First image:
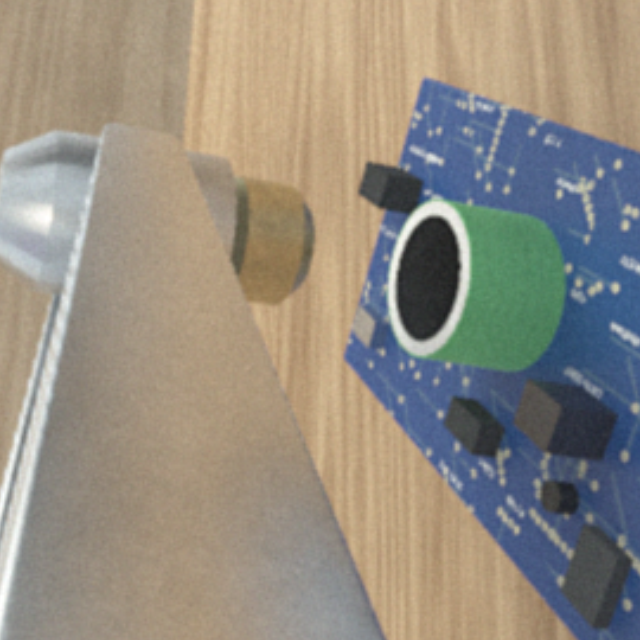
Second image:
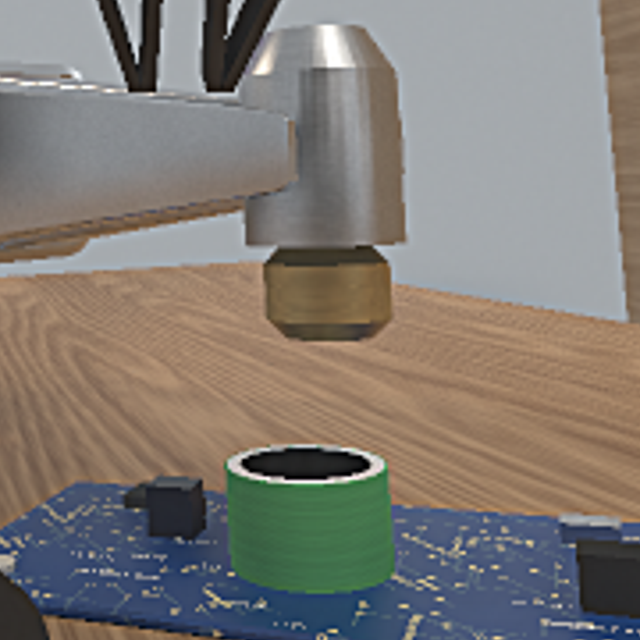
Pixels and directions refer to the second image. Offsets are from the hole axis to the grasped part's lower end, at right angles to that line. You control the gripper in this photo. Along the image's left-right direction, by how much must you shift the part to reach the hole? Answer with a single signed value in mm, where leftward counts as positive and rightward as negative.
+5 mm
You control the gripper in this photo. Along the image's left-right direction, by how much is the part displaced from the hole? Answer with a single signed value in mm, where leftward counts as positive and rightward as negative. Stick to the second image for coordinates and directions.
-5 mm
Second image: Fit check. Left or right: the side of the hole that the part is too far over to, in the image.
Right
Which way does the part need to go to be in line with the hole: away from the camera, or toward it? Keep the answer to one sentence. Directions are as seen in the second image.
It needs to go away from the camera.
